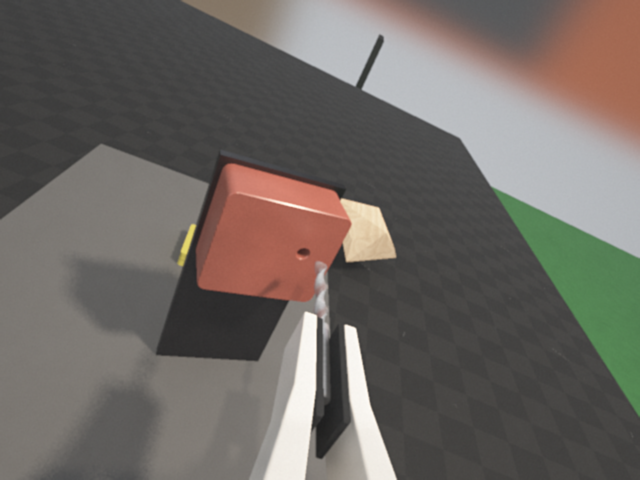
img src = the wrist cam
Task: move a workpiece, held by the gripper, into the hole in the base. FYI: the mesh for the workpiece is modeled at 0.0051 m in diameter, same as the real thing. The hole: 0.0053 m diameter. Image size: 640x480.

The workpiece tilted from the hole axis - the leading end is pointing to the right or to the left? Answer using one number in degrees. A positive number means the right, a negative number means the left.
12
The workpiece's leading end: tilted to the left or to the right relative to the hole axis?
Right
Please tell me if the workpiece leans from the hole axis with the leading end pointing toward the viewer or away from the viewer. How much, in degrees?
Away, 10°
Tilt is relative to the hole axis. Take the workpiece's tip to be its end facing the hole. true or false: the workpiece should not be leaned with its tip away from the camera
true
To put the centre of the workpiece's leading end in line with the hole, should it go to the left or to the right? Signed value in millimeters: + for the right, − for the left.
-5
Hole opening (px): [303, 253]
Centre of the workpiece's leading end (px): [320, 264]
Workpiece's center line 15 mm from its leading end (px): [320, 288]
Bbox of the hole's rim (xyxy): [296, 248, 309, 258]
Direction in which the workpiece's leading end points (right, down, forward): [0.00, -0.53, 0.85]
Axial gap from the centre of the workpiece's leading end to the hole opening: 11 mm
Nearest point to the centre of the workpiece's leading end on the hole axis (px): [308, 270]
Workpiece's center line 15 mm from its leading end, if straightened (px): [331, 290]
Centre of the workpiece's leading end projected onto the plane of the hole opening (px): [314, 248]
